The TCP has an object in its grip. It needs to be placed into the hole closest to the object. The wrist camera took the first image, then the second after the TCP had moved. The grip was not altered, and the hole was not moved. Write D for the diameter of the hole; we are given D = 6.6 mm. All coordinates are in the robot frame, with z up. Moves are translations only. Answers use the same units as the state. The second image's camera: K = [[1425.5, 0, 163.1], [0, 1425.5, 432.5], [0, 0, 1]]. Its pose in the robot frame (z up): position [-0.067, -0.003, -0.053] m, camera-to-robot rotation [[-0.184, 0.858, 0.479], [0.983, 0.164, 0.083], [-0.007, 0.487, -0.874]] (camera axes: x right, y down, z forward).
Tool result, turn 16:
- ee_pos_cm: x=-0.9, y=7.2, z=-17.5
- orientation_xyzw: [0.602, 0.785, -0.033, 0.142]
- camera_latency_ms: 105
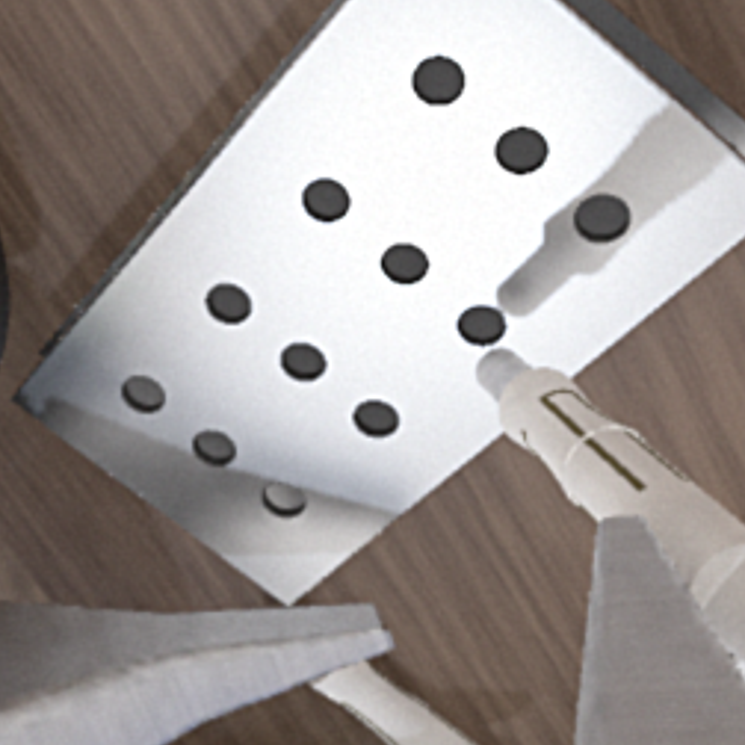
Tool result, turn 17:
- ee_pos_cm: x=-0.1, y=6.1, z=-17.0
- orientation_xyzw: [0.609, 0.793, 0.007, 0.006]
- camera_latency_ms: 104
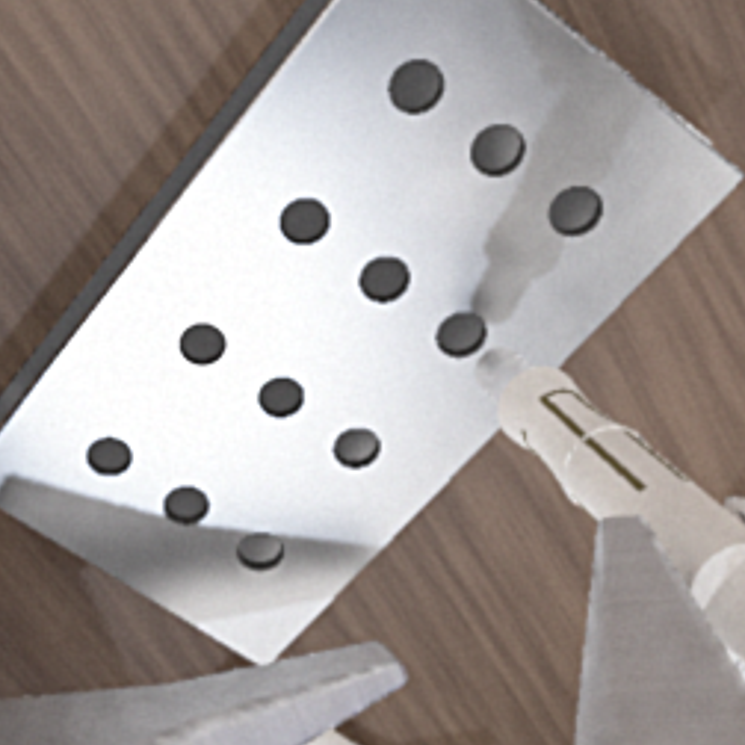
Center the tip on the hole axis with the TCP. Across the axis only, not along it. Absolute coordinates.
x=-0.1, y=5.8, z=-17.0
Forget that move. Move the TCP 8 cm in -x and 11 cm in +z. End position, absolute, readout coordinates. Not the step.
x=-8.1, y=6.1, z=-6.0
